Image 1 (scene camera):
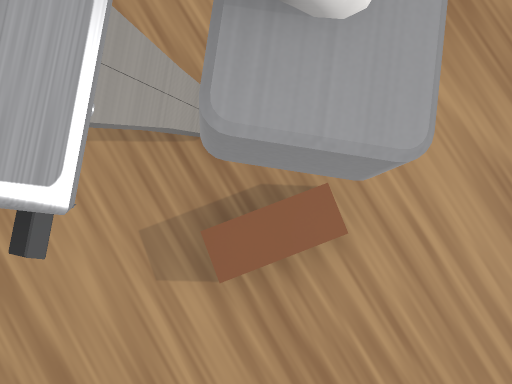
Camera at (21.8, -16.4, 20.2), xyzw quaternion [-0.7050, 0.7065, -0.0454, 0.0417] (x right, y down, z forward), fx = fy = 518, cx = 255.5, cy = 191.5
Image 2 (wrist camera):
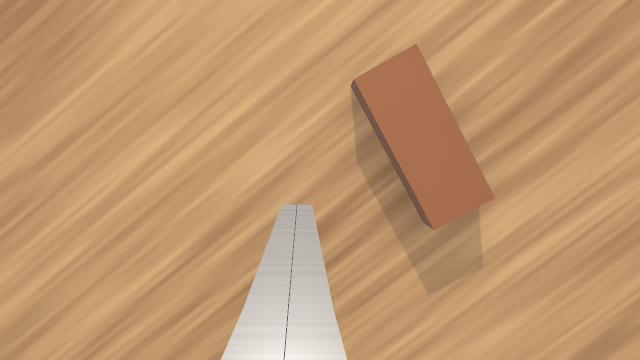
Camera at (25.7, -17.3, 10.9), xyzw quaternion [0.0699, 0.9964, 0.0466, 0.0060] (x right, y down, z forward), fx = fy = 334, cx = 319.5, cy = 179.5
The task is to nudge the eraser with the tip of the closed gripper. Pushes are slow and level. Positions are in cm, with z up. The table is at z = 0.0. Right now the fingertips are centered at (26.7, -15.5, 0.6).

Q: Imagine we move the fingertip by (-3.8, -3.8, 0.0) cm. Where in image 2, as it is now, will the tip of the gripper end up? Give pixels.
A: (403, 68)

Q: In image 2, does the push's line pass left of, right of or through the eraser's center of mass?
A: Left of it

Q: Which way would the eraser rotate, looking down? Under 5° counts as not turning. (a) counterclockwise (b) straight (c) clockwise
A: c
